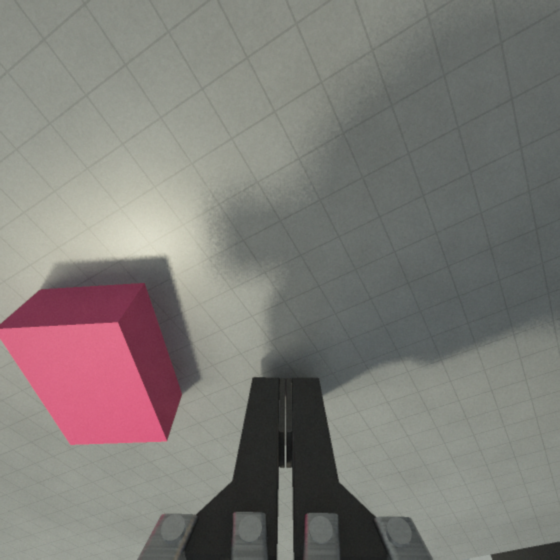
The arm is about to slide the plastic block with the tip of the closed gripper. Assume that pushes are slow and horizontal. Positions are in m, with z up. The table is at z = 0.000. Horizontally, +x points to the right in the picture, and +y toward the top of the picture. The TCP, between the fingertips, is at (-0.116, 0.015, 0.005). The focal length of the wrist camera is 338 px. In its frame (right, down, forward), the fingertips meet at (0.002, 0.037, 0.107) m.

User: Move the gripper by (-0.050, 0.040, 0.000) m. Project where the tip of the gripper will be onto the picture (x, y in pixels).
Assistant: (90, 287)

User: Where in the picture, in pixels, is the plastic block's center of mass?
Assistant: (105, 368)

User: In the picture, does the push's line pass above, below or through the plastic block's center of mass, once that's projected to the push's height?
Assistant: Above it

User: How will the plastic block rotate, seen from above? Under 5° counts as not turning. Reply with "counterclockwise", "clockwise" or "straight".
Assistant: counterclockwise

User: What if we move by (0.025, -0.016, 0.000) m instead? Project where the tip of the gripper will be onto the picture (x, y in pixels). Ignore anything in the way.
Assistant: (358, 429)

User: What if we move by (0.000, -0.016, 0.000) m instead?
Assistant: (285, 428)
